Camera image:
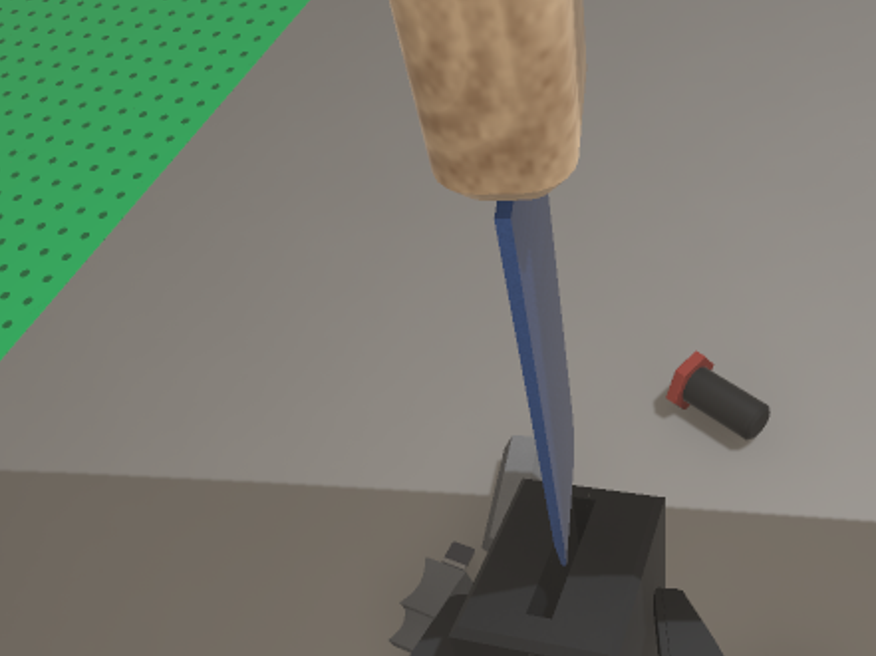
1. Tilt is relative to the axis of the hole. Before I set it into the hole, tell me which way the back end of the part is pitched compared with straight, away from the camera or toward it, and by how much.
Toward the camera by 11.5°
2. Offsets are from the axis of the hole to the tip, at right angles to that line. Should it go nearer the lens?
Yes
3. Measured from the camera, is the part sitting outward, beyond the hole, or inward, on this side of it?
Outward
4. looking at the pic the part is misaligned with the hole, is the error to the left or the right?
to the right
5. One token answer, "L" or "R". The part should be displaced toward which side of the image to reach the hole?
L
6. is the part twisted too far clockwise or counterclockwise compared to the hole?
counterclockwise
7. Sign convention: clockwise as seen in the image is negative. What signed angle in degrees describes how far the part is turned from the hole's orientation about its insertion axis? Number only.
11.8
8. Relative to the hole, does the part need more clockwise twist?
Yes.
